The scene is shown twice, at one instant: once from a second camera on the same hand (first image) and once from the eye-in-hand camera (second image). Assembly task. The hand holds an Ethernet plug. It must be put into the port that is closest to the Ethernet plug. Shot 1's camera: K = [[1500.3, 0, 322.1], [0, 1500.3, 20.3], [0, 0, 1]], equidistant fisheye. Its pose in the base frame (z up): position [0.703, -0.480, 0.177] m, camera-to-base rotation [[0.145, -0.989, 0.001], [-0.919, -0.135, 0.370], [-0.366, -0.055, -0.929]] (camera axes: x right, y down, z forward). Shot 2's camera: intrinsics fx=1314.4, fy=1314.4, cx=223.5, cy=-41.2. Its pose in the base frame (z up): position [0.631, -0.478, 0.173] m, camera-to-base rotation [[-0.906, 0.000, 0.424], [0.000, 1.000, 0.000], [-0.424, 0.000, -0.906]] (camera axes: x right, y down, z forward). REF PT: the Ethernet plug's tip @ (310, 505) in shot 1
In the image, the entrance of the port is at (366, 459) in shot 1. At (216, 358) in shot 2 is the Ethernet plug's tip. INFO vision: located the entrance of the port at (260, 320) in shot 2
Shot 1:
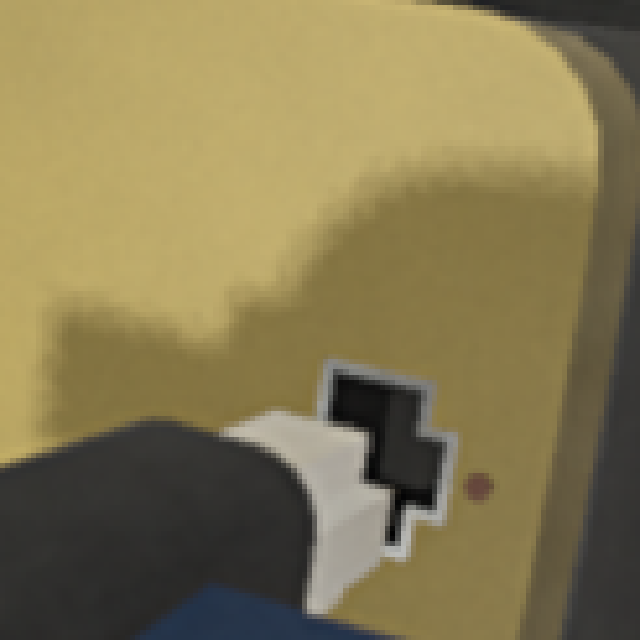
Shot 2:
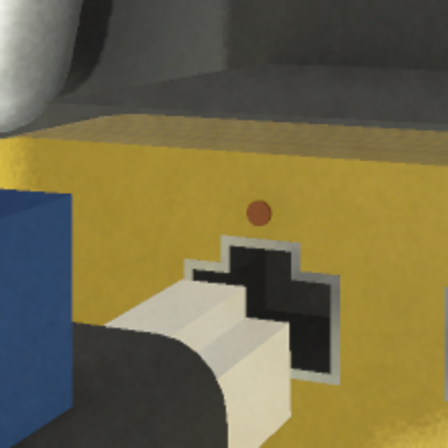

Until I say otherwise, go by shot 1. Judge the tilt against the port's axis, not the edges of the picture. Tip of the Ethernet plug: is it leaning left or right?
Right.

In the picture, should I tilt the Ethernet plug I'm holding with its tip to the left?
Yes

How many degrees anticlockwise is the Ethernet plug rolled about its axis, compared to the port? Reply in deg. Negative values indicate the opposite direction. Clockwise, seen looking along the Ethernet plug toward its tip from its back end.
0

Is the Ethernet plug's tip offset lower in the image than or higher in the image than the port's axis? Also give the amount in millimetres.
lower, 0.9 mm
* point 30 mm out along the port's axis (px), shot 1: (174, 577)
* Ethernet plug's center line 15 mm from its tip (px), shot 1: (199, 564)
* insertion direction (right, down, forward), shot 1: [0.37, 0.05, 0.93]
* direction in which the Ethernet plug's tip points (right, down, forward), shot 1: [0.41, 0.06, 0.91]
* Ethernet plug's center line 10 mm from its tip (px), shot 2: (150, 407)
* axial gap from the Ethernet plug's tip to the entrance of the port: 10.0 mm
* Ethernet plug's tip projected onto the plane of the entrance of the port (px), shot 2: (271, 323)
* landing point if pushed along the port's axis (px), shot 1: (362, 471)
